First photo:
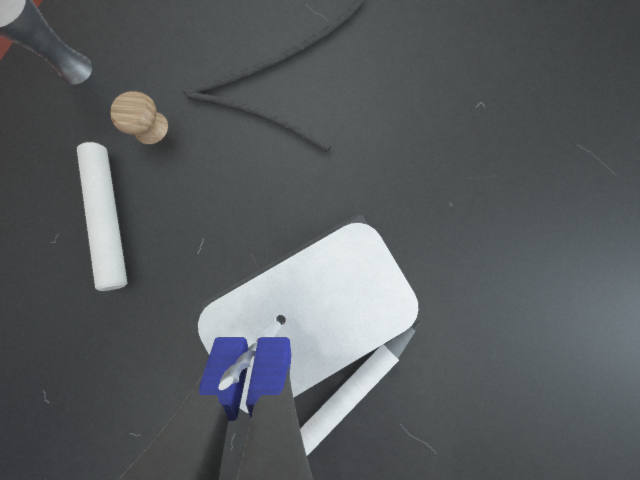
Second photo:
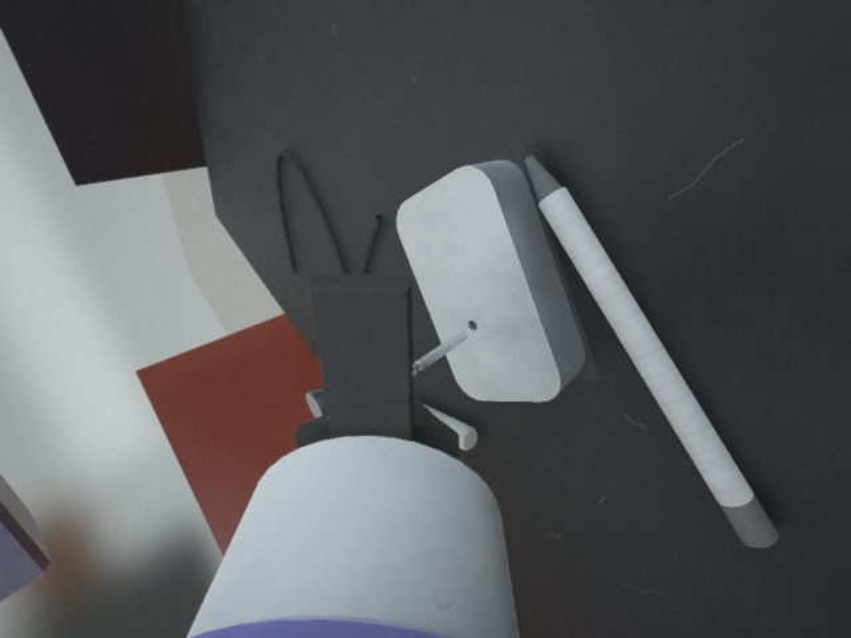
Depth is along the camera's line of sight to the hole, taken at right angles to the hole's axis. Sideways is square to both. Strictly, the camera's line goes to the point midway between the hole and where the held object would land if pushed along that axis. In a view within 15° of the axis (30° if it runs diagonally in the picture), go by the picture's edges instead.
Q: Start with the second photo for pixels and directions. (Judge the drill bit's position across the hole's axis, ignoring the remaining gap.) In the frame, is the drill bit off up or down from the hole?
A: down
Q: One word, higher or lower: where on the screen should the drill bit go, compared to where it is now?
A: higher
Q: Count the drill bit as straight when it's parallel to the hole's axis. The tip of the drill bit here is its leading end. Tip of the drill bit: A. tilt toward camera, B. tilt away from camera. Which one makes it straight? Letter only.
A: B
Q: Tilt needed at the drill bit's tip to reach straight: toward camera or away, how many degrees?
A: Away, 2°
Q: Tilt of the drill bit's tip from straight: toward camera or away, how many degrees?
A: Toward, 2°
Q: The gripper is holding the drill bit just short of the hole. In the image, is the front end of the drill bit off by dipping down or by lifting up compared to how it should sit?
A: up
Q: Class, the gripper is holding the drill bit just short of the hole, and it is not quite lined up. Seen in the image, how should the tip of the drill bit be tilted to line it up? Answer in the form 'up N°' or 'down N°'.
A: down 2°
